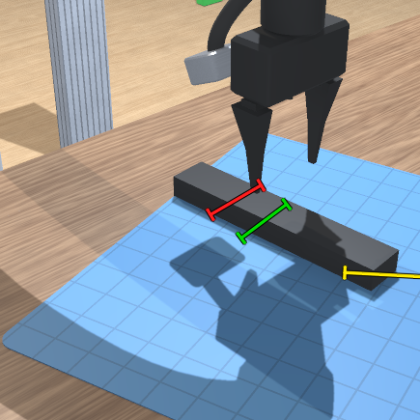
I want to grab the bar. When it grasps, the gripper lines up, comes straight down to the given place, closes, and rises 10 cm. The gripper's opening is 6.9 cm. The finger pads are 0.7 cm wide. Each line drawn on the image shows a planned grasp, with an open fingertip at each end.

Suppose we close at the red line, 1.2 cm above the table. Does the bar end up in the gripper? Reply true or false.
true
